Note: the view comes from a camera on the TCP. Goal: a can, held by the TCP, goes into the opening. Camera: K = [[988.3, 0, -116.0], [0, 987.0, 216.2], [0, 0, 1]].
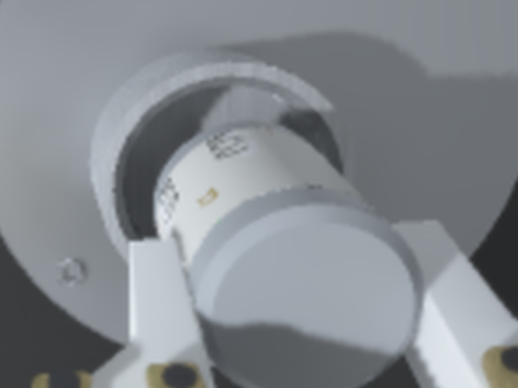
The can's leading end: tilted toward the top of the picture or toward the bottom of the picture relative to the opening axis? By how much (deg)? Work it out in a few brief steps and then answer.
Leading end at x=238, y=198
30 mm back along its center line: x=280, y=263
If it were straight, that would be at x=278, y=243
The difference has a component of 20.4 px toward the bottom of the picture
At about 6.09 px/mm, that's 20.4 / 6.09 = 3.3 mm
Its tail end leans asin(3.3 / 30) = 6° that way, so its leading end points toward the top of the picture
Final answer: Up, 6°
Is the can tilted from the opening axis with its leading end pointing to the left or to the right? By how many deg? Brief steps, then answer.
Leading end at x=238, y=198
30 mm back along its center line: x=280, y=263
If it were straight, that would be at x=278, y=243
The difference has a component of 4.0 px to the right
At about 6.6 px/mm, that's 4.0 / 6.6 = 0.6 mm
Its tail end leans asin(0.6 / 30) = 1° that way, so its leading end points to the left
Final answer: Left, 1°
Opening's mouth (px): x=226, y=186
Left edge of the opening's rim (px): x=123, y=183
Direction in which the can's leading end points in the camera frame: [0.11, -0.36, 0.93]
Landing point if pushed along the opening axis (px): x=235, y=195
